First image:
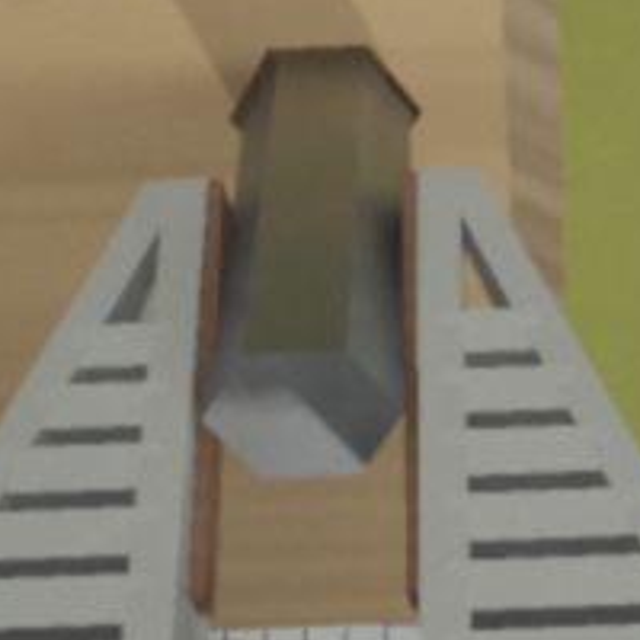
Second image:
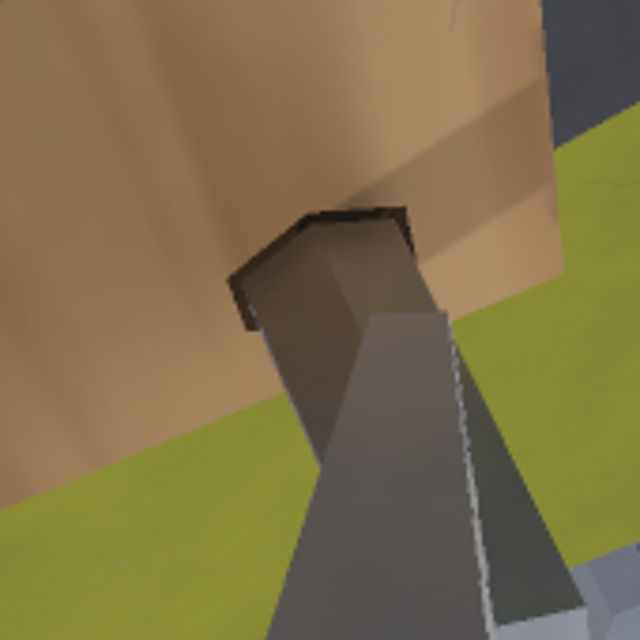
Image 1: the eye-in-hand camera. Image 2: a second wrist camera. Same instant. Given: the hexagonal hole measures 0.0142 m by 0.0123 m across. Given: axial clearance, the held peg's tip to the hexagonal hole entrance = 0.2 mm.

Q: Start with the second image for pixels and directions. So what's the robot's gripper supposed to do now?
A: It's lined up and straight, so slide it straight in.
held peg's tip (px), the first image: (328, 117)
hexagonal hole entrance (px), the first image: (325, 115)
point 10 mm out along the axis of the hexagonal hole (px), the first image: (317, 204)
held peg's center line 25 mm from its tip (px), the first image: (307, 364)
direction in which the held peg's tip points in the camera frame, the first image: [-0.02, -0.59, 0.81]
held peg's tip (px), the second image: (325, 273)
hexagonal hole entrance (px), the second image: (324, 269)
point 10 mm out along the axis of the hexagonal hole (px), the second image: (382, 393)
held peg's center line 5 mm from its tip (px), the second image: (353, 334)
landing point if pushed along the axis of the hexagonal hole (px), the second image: (324, 271)
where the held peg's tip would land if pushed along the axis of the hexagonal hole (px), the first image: (328, 115)
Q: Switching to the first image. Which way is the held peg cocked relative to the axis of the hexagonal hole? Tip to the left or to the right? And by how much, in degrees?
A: 0 deg
